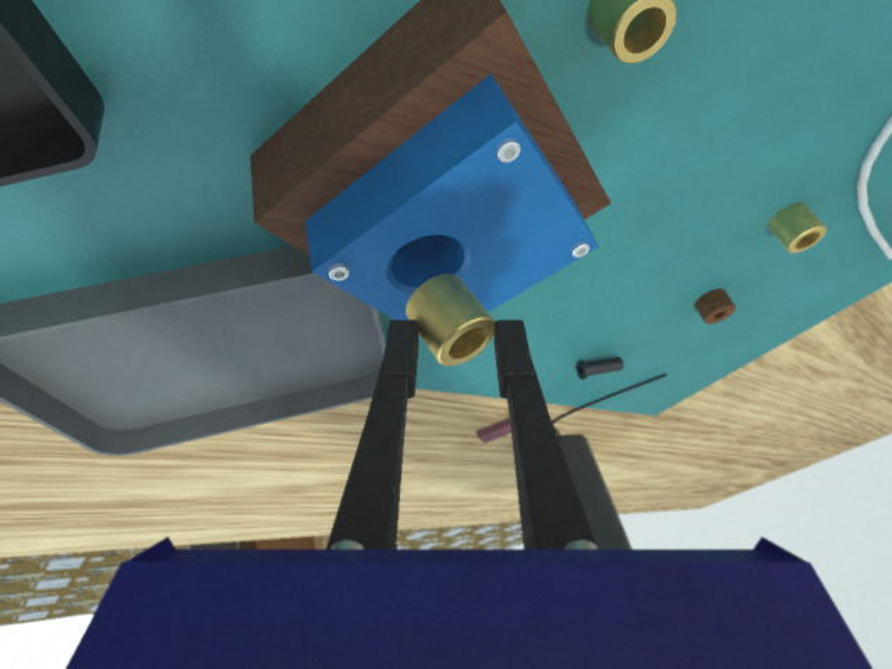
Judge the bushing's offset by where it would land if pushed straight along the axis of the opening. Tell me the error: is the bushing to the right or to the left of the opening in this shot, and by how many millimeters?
To the left, 1.4 millimeters
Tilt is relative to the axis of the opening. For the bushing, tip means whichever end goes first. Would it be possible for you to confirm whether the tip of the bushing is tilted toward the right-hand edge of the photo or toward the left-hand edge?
It is tilted toward the left-hand edge.
